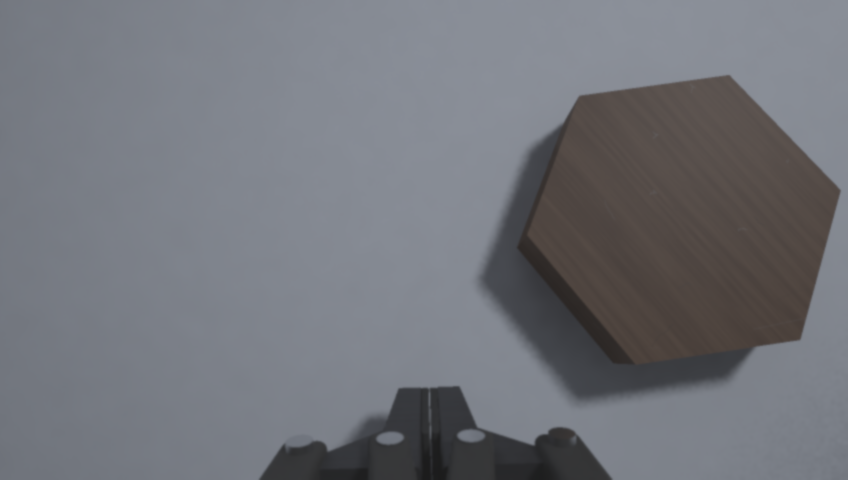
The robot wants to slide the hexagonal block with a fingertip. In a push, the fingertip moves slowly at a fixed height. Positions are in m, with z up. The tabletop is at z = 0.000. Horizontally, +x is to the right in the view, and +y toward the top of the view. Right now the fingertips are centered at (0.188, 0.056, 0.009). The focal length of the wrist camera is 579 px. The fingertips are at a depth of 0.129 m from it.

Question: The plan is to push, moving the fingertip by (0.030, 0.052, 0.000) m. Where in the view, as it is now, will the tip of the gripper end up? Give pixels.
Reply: (556, 197)

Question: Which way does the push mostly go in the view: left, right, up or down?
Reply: up

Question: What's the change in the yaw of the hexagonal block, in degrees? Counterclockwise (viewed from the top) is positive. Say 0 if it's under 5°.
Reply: -26
